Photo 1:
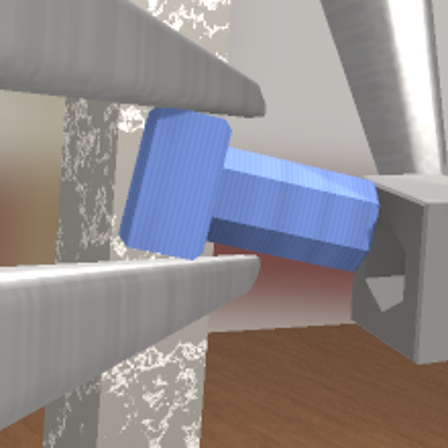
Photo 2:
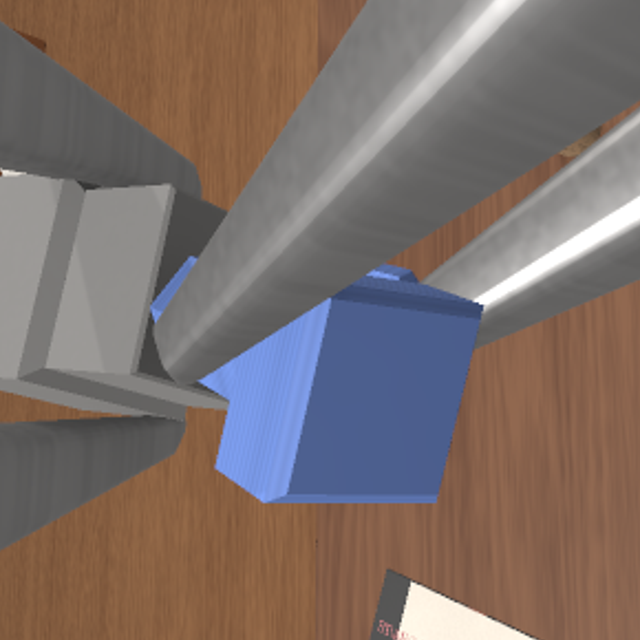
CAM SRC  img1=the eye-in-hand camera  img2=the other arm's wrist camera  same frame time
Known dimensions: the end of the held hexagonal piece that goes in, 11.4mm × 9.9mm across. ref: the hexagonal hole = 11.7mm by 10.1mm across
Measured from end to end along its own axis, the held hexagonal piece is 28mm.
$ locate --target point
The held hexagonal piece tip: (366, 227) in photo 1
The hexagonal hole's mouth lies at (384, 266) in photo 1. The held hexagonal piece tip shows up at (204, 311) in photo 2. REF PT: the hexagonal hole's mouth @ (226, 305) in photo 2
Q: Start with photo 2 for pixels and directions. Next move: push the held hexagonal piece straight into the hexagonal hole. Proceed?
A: Not yet. Tilt the held hexagonal piece's tail end 12.6° up in the image and 15.7° away from the camera, pivoting on its tip. Twist it 10.5° clockwise, as seen from its tail end. Shift the held hexagonal piece 0.7 mm up in the image and 4.9 mm away from the camera. Then guide it straight in.
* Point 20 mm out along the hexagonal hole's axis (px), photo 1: (227, 278)
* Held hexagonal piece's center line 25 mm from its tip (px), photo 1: (160, 181)
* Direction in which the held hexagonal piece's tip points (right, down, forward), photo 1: [0.94, 0.23, 0.27]
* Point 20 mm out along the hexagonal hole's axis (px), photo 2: (396, 309)
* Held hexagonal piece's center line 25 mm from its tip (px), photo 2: (362, 390)
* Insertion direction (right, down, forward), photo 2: [-0.80, -0.01, 0.60]
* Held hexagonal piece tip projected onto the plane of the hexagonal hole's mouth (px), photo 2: (189, 311)
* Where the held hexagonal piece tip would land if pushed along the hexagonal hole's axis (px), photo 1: (380, 226)
